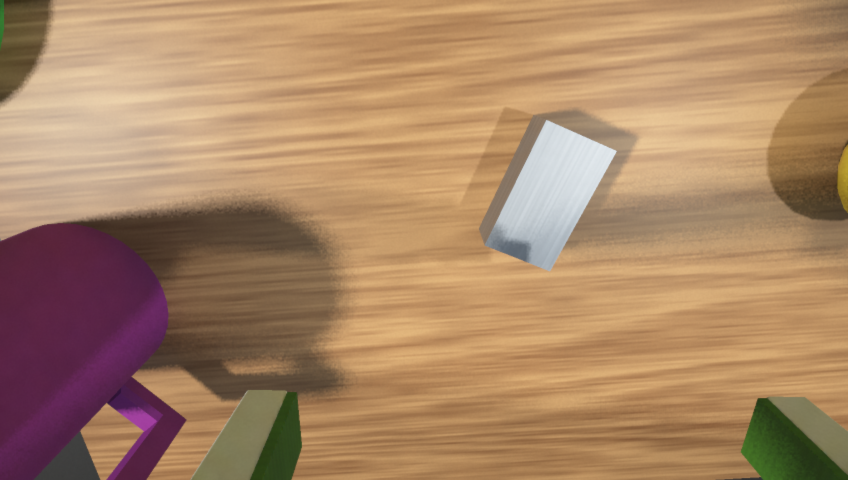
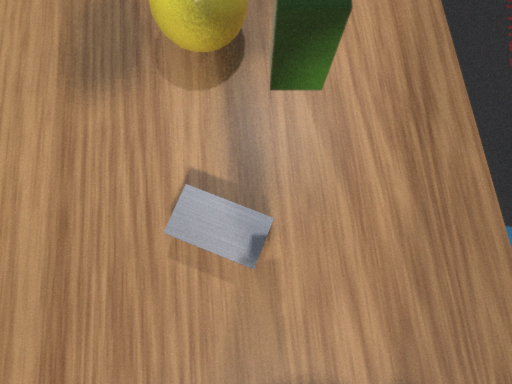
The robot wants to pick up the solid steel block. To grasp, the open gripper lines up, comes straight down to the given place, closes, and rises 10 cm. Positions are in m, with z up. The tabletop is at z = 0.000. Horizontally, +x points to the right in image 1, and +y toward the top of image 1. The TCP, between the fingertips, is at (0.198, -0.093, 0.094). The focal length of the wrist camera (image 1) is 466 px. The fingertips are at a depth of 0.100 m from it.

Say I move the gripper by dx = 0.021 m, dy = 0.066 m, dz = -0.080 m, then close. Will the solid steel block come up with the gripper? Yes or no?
No
